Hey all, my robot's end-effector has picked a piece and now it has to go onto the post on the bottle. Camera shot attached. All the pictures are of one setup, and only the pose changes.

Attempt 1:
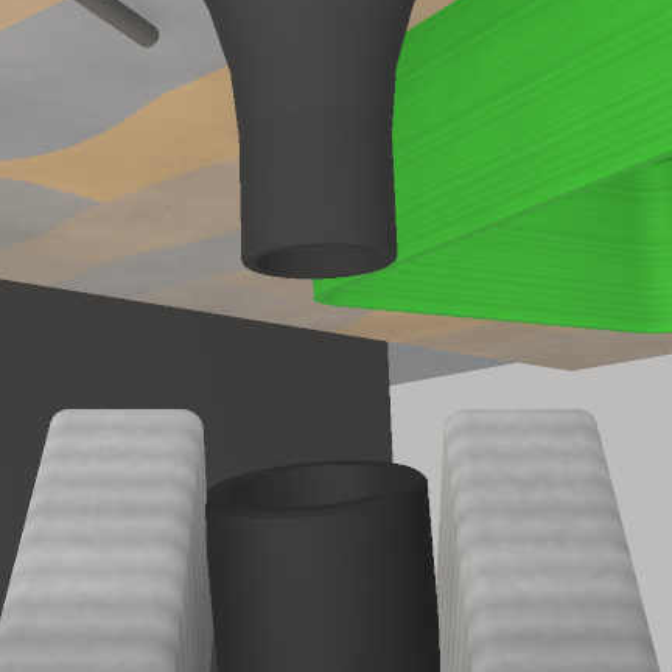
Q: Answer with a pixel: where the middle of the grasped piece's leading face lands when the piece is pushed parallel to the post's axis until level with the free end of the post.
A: (307, 252)

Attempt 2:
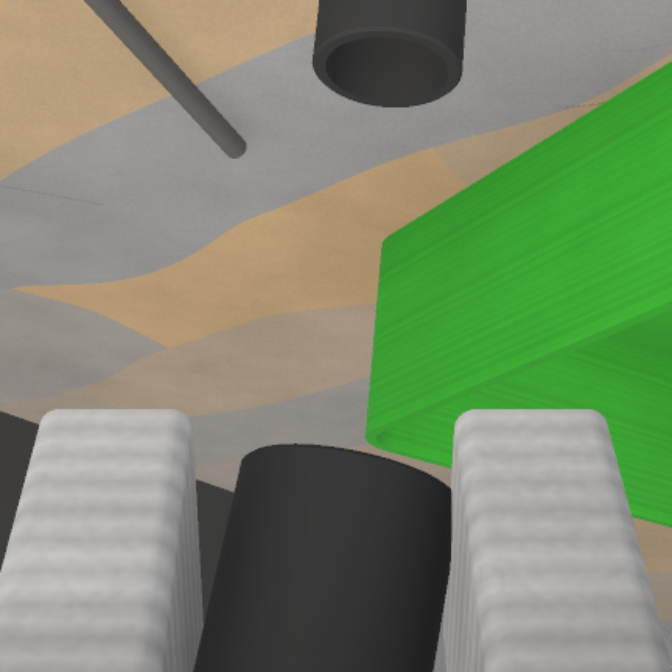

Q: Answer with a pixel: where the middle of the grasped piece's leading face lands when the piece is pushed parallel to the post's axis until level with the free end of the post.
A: (385, 96)

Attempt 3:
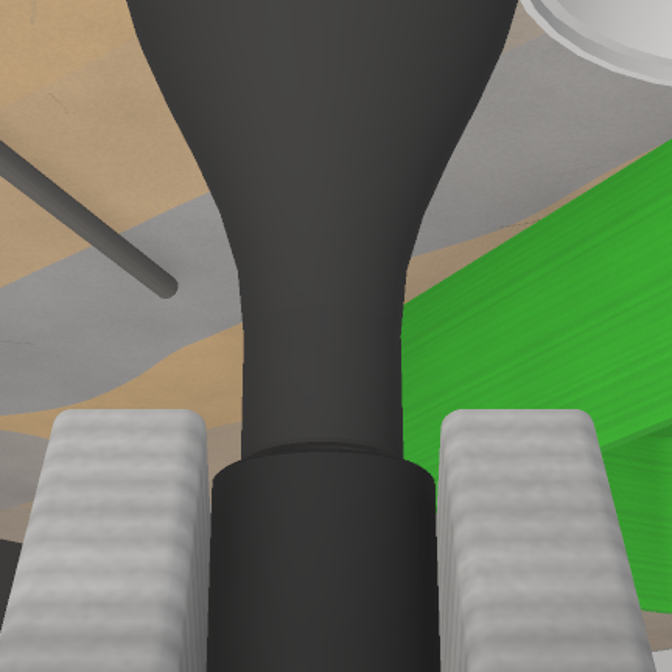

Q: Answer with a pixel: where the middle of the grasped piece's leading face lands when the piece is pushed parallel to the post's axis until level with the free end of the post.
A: (323, 465)

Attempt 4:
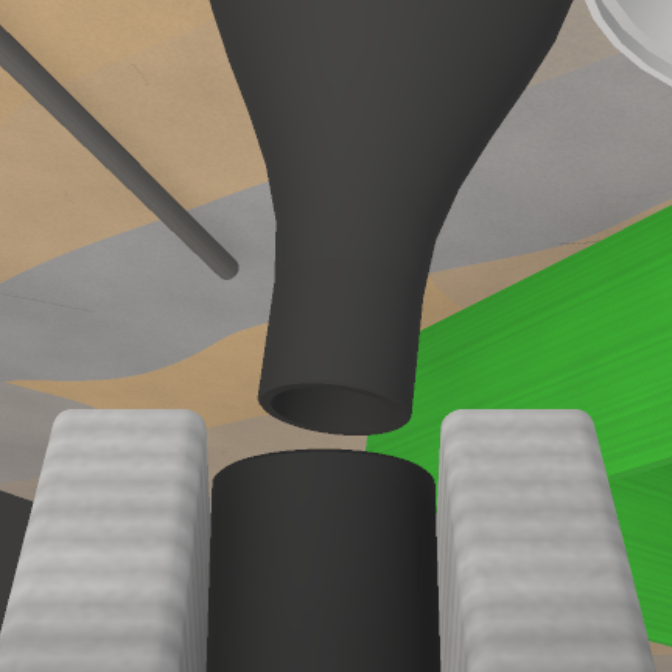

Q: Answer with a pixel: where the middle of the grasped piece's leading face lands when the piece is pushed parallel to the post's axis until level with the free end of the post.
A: (334, 394)

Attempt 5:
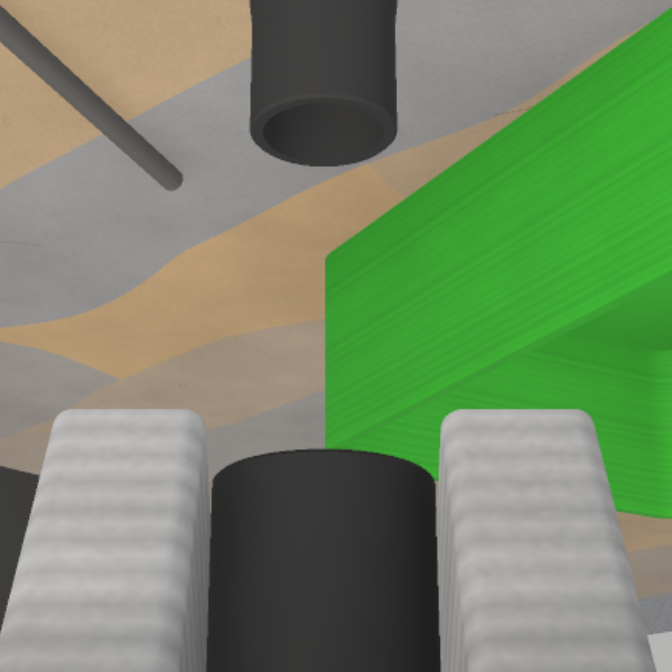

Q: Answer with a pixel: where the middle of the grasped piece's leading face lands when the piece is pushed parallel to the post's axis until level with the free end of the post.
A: (323, 133)

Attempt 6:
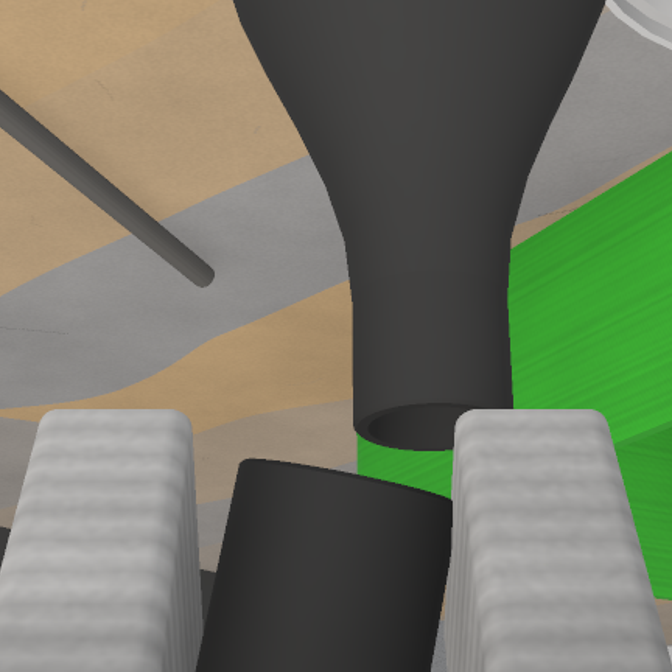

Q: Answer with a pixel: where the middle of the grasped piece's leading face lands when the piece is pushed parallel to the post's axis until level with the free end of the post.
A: (349, 424)

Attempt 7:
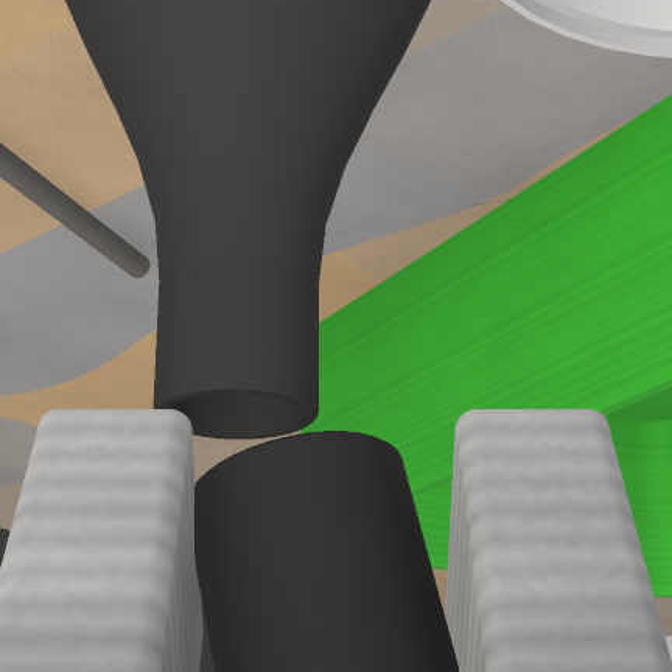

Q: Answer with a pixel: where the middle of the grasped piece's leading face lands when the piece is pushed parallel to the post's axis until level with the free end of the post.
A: (294, 430)

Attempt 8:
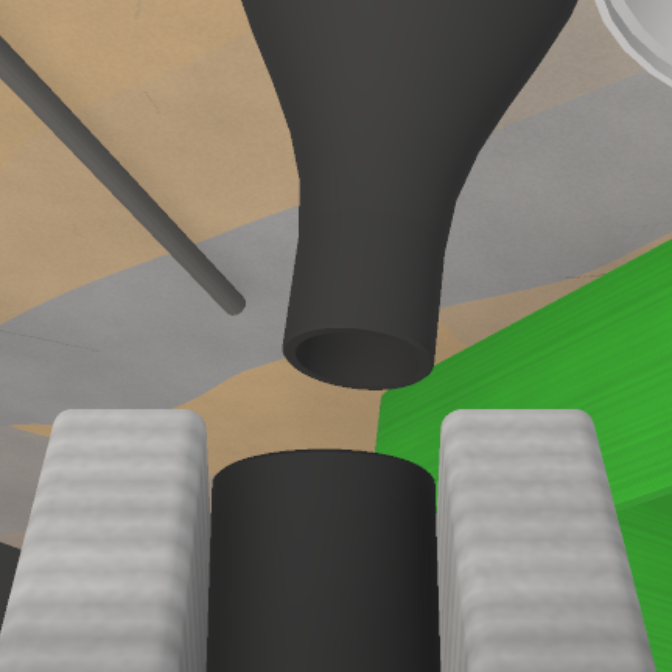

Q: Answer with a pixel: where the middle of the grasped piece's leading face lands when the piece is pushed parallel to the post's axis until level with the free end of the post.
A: (341, 342)
